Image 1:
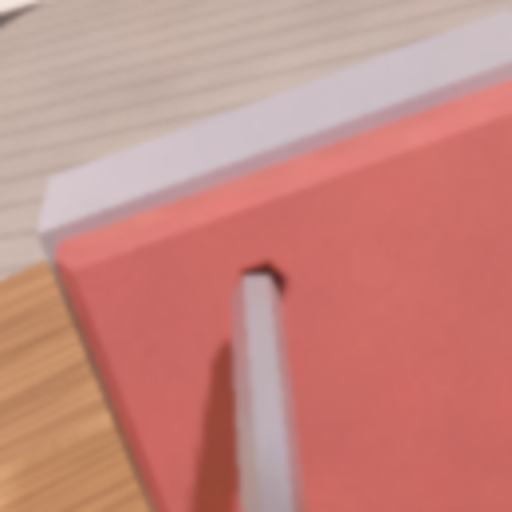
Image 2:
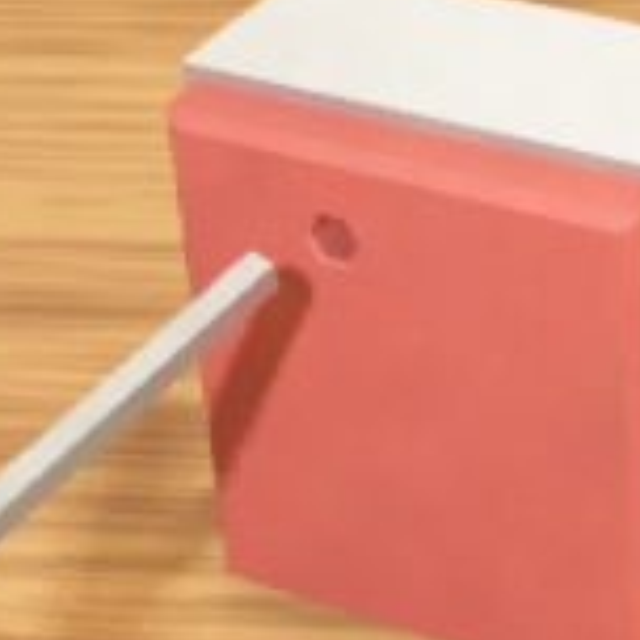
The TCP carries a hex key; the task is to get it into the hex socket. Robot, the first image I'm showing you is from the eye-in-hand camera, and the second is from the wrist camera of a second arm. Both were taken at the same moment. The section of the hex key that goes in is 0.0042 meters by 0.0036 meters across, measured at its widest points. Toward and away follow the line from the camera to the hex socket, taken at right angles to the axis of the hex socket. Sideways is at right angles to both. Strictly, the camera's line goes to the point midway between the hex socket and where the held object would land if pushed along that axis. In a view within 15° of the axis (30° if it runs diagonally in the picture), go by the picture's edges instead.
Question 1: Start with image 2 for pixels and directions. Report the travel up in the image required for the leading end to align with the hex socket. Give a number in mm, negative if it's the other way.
-2.0
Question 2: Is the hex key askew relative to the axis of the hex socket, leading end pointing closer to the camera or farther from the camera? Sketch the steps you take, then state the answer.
Leading end at (260, 272)
30 mm back along its center line: (31, 477)
If it were straight, that would be at (35, 469)
The difference has a component of 8.7 px farther from the camera
At about 8.31 px/mm, that's 8.7 / 8.31 = 1.0 mm
Its tail end leans asin(1.0 / 30) = 2° that way, so its leading end points closer to the camera
Final answer: Closer
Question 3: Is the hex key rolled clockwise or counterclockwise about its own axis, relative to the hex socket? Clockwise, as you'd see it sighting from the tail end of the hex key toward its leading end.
Clockwise
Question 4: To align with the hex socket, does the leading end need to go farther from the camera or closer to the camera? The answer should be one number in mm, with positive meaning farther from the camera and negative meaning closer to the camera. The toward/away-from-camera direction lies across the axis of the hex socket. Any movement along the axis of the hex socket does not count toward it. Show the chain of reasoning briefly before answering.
Image 2: leading end at (260, 272), hex socket at (332, 242)
Image 1: leading end at (255, 295), hex socket at (262, 289)
Let g be the gap along the axis, d the offset away from image 2's camera, and s the offset downward in image 2
s ≈ -2.0 mm
In image 2 it looks 5.9 mm out along the axis: 0.71 g + 0.7 d = 5.9
In image 1 it looks -0.7 mm across the axis (right is positive): -0.54 d + 0.84 s = -0.7
Solving: g = 10.1 mm, d = -1.8 mm
Final answer: +1.8
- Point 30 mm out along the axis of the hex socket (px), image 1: (278, 406)
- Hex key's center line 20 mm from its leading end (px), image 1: (263, 384)
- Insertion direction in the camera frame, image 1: [-0.01, -0.45, 0.89]
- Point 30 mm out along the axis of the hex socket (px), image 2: (123, 428)
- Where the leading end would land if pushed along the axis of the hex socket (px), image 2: (328, 212)
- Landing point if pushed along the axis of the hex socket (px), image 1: (251, 261)
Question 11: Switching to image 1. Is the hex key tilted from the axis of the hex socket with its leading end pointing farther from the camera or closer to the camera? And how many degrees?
2° closer
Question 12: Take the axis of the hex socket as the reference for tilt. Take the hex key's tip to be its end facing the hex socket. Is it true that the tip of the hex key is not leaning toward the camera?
No
